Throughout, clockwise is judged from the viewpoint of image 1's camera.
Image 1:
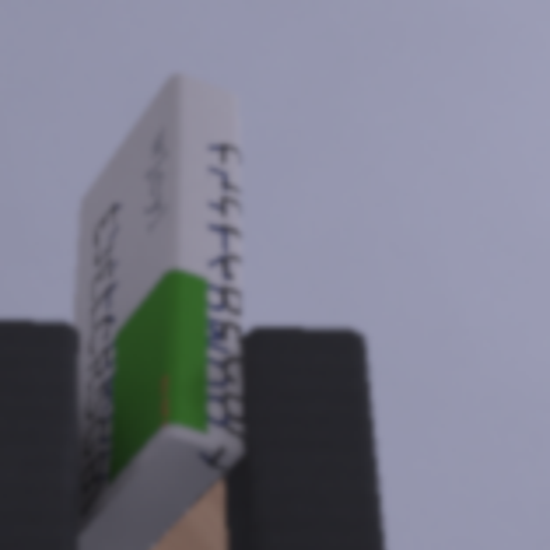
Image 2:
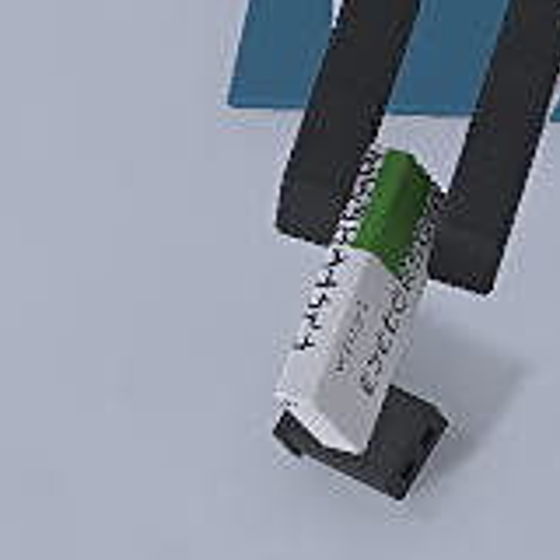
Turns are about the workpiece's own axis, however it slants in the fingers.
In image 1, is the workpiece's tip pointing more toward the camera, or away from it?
away
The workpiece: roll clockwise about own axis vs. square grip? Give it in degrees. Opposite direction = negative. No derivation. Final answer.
+23
